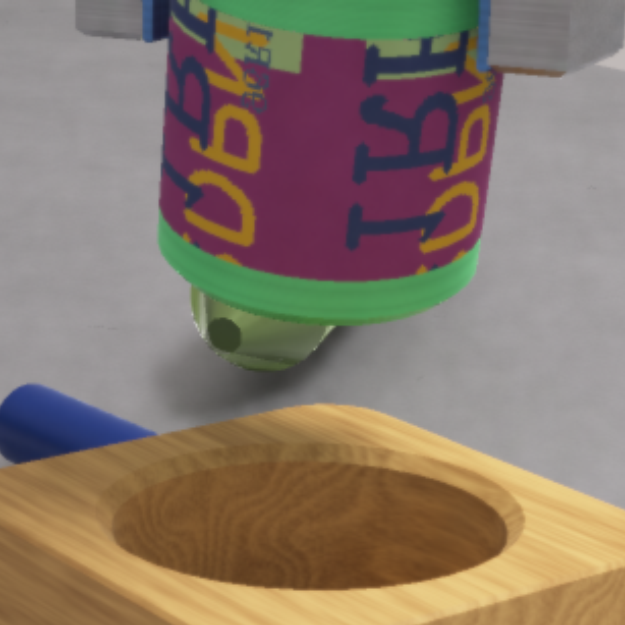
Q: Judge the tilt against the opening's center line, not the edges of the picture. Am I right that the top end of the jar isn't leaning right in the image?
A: No
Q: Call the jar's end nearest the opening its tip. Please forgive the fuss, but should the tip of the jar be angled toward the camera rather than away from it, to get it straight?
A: Yes
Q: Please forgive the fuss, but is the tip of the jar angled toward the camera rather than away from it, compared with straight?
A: No
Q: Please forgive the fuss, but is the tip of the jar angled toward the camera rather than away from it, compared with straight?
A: No
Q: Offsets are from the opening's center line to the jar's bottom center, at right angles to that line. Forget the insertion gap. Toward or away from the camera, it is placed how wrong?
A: Too far away from the camera
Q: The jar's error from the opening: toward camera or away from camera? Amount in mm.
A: Away from camera, 21 mm.
